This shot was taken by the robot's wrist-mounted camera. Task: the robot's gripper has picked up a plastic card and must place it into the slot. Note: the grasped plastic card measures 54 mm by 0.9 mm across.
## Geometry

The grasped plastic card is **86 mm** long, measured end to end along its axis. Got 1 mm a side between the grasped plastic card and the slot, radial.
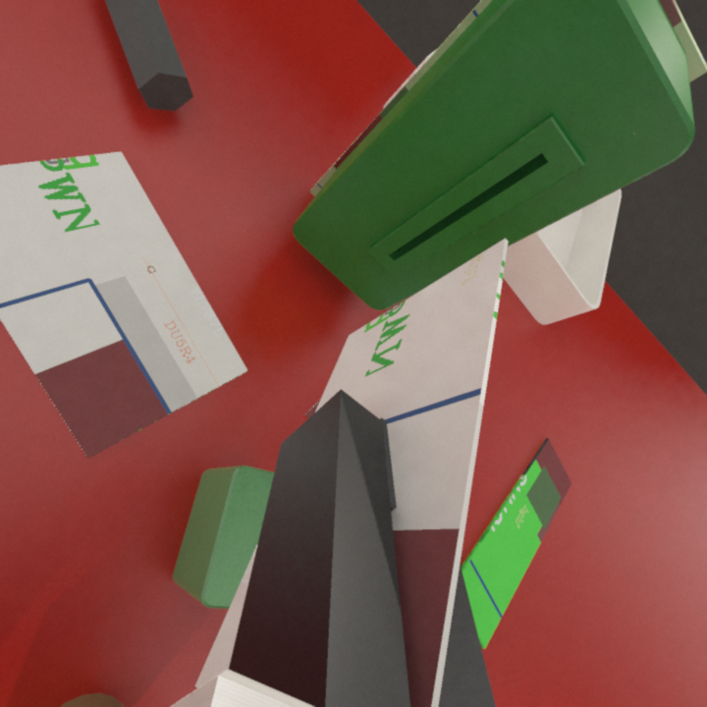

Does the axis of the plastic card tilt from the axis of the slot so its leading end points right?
No

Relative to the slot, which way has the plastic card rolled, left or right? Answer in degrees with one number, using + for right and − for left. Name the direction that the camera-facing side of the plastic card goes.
-1

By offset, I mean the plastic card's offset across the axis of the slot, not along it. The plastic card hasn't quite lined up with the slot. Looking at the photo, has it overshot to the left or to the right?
It has overshot to the left.

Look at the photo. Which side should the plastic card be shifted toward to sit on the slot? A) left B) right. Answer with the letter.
B

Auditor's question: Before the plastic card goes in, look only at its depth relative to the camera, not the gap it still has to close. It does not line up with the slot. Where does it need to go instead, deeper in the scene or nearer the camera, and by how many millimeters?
Nearer the camera, 1.7 mm

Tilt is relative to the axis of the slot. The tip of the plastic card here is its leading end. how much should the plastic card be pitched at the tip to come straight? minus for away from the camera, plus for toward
+4°

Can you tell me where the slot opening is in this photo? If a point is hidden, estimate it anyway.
(454, 217)

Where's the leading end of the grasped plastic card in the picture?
(413, 296)

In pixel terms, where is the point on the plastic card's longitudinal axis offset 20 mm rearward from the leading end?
(393, 356)

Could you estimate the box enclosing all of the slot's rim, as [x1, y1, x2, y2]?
[388, 152, 548, 261]

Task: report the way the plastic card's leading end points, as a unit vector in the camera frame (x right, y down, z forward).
[0.31, -0.75, 0.59]

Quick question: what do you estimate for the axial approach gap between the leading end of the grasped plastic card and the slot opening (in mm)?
32.9

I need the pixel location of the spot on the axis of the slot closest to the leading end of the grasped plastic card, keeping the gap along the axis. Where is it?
(420, 294)

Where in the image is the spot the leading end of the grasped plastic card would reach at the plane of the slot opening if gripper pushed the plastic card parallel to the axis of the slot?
(448, 219)
